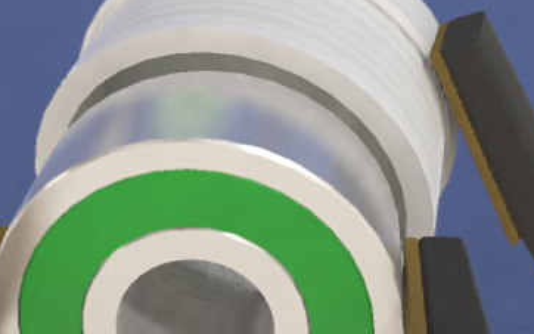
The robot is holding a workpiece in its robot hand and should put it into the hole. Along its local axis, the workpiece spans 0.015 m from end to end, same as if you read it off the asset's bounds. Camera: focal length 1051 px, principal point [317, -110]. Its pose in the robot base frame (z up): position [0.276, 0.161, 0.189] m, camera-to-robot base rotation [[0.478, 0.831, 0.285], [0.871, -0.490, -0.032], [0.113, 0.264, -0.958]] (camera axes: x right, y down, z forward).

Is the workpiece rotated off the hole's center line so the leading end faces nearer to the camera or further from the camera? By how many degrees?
12° further
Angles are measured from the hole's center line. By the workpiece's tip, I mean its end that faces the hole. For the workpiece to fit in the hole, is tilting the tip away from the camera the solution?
No
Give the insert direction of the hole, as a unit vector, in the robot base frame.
[0.00, 0.33, -0.94]
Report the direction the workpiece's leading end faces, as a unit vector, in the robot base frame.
[0.07, 0.13, -0.99]
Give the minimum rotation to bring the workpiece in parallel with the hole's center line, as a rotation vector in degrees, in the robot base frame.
[12, 4, 1]
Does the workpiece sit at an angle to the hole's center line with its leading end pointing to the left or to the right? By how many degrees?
5° left
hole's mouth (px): [228, 204]
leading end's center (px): [214, 241]
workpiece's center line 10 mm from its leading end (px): [201, 298]
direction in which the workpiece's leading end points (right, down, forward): [0.04, -0.27, 0.96]
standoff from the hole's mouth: 6.1 mm
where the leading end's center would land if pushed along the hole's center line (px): [228, 204]
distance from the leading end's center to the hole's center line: 0.0 mm
